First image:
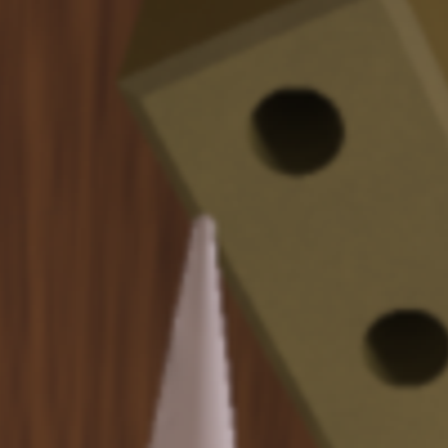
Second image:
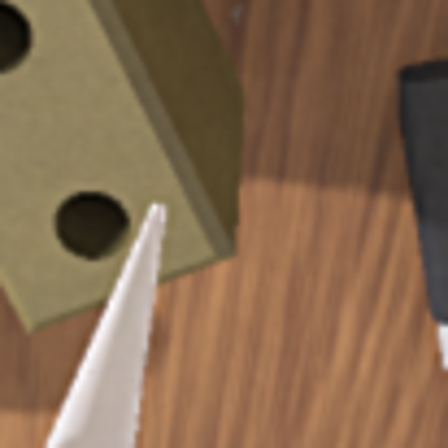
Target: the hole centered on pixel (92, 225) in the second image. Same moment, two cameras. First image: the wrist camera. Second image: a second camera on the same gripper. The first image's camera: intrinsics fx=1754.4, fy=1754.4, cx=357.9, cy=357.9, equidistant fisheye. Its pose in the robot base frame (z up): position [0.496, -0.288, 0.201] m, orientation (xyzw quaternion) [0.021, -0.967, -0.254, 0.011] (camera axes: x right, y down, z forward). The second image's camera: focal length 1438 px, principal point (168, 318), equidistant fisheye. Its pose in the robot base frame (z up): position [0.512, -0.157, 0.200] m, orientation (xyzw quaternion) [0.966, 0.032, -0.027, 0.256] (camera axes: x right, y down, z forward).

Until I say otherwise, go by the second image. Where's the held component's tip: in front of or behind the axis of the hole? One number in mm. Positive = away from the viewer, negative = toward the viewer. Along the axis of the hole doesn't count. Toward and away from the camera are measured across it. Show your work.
The second image: tip at (158, 209), hole at (92, 225)
The first image: tip at (203, 223), hole at (296, 131)
Let g be the gap along the axis, d the offset away from the second image's camera, and s the offset to the right in the second image
s ≈ 6.7 mm
In the second image it looks -3.4 mm out along the axis: 0.45 g + 0.89 d - 0.04 s = -3.4
In the first image it looks 8.4 mm out along the axis: 0.38 g - 0.92 d - 0.13 s = 8.4
Solving: g = 7.1 mm, d = -7.1 mm
Final answer: -7.1
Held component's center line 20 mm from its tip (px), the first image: (197, 332)
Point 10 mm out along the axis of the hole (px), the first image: (293, 176)
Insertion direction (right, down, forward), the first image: [-0.01, -0.49, 0.87]
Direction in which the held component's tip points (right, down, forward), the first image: [-0.06, -0.49, 0.87]
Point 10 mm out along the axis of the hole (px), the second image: (81, 266)
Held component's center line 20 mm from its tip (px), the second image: (133, 300)
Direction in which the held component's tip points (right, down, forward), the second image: [0.11, -0.49, 0.86]
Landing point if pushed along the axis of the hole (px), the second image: (163, 182)
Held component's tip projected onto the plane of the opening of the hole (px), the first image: (208, 189)

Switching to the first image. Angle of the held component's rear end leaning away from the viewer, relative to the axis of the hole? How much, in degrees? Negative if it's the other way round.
0
